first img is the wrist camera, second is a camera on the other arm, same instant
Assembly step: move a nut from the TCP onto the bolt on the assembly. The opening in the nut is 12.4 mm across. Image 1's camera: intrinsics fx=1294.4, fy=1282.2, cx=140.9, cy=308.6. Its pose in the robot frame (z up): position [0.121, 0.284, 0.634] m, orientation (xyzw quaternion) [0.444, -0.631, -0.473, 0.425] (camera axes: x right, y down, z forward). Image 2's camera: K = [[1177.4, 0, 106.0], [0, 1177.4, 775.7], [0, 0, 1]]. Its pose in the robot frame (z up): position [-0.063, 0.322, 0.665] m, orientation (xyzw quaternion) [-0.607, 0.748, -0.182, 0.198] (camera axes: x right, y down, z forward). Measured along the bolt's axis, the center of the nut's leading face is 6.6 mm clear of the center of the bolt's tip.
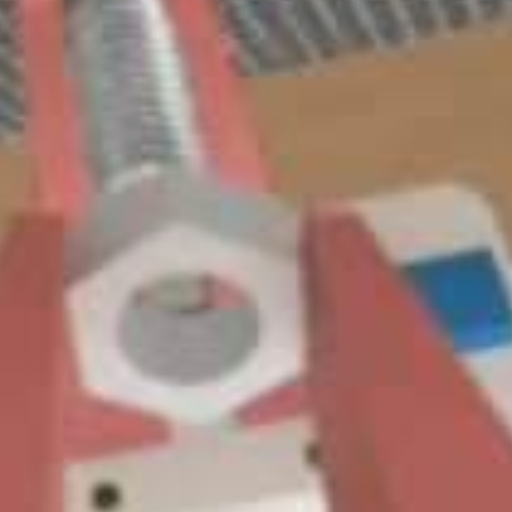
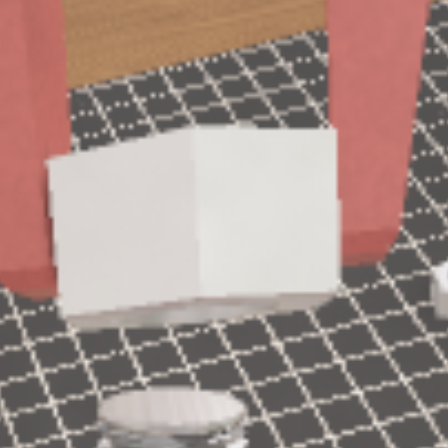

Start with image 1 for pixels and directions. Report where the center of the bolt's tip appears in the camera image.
(154, 212)
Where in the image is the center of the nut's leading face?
(183, 261)
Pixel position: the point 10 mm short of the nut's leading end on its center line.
(188, 329)
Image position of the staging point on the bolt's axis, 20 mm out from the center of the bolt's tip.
(188, 382)
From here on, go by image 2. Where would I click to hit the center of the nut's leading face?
(197, 314)
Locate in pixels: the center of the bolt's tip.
(172, 405)
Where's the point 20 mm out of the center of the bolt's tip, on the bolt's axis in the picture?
(180, 104)
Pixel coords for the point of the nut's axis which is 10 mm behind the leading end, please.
(189, 164)
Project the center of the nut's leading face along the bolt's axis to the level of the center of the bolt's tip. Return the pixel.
(194, 405)
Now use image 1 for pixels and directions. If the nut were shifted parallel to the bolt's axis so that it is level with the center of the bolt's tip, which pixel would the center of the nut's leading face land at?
(171, 209)
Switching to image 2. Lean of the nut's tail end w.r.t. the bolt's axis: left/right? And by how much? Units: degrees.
5° left
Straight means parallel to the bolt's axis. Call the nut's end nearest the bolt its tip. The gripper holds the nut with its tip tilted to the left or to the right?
The tip is tilted to the right.
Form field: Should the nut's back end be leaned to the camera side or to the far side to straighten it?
The back end should be leaned 14° to the camera side.
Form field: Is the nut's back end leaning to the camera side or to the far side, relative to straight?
The back end leans 14° to the far side.
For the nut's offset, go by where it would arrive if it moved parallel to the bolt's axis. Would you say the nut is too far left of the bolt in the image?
No
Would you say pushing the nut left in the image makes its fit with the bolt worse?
No
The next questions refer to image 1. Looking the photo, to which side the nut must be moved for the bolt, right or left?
Left
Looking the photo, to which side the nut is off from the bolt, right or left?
Right
